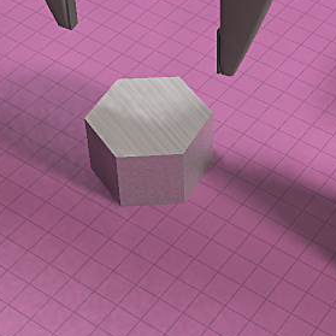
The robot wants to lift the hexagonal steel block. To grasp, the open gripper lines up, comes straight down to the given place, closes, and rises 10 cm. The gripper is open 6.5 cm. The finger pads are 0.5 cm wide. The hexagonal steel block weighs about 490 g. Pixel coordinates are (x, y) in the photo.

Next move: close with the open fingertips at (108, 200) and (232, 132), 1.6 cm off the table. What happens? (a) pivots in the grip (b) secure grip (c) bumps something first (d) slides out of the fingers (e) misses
d
